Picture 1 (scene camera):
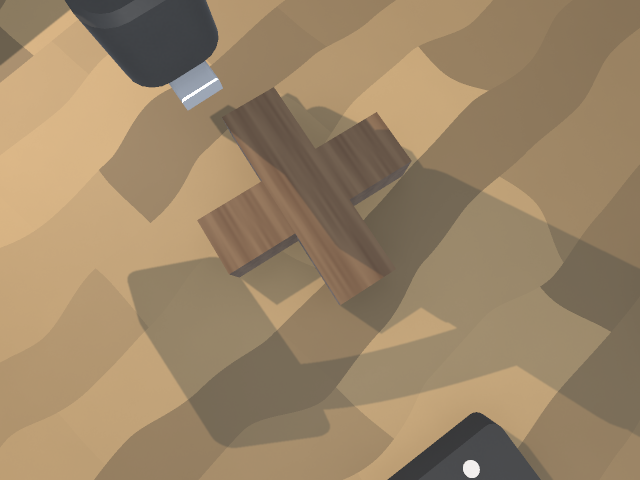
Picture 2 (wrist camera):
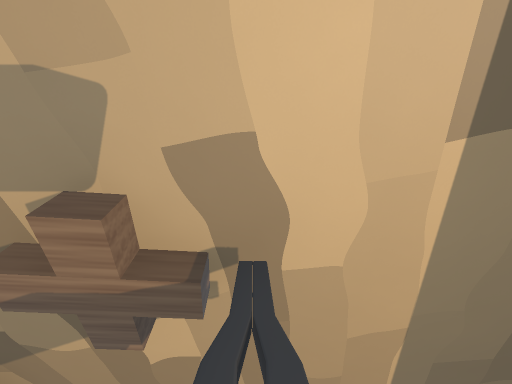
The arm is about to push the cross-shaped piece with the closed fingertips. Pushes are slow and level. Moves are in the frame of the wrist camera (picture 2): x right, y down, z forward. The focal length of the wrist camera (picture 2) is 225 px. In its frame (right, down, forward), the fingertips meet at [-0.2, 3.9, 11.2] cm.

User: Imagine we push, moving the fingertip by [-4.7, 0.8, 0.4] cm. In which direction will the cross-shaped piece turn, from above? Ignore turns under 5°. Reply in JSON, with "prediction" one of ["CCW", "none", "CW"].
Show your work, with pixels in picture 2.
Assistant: The push goes from [252, 270] to [162, 282].
In picture 2, it goes mostly left.
The center of mass is at [108, 280]. Projected to the push's height, it's at [102, 290].
The push's line passes through the center of mass.
Pushing left, through the center of mass, slides it with almost no turn.
Answer: {"prediction": "none"}
